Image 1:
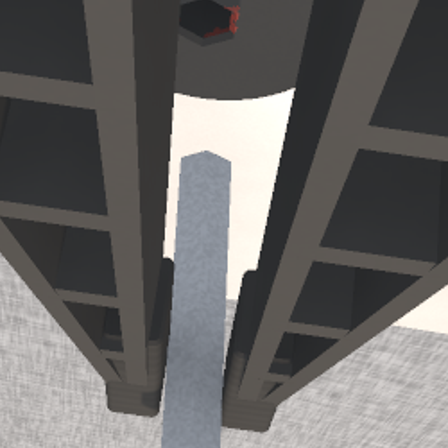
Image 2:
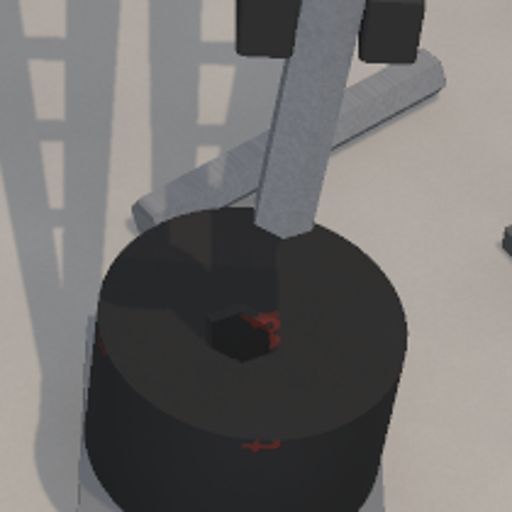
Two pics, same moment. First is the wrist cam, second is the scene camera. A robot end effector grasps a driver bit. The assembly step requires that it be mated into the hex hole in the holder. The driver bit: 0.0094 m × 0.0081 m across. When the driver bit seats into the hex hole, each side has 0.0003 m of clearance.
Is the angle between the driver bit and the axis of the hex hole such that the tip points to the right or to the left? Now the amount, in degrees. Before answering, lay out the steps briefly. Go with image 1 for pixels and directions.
Tip at (205, 165)
30 mm back along its center line: (196, 328)
If it were straight, that would be at (187, 332)
The difference has a component of 8.2 px to the right
At about 6.72 px/mm, that's 8.2 / 6.72 = 1.2 mm
Its rear end leans asin(1.2 / 30) = 2° that way, so its tip points to the left
Final answer: 2° left
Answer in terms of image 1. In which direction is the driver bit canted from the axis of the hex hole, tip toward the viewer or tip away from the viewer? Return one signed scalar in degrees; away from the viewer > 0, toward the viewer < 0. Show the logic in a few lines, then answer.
If it were straight, the driver bit would be seen about 55° from end-on
It's seen about 52° from end-on
Its rear end leans 55 - 52 = 3° toward the viewer, so its tip points away from the viewer
Final answer: 3
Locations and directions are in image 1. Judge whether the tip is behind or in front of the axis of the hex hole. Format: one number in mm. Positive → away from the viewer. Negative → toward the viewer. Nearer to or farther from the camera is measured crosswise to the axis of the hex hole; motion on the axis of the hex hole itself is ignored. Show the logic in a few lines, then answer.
Image 1: tip at (205, 165), hex hole at (204, 22)
Image 2: tip at (282, 218), hex hole at (241, 333)
Let g be the gap along the axis, d the offset away from image 1's camera, and s the offset to the right in image 1
s ≈ 2.7 mm
In image 1 it looks 22.0 mm out along the axis: 0.74 g + 0.67 d - 0.01 s = 22.0
In image 2 it looks 16.9 mm out along the axis: 0.67 g - 0.73 d + 0.09 s = 16.9
Solving: g = 27.5 mm, d = 2.5 mm
Final answer: 2.5
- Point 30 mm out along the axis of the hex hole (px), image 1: (187, 168)
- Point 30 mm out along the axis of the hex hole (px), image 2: (265, 192)
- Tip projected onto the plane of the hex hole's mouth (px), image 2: (259, 347)
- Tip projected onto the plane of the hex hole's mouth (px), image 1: (219, 34)
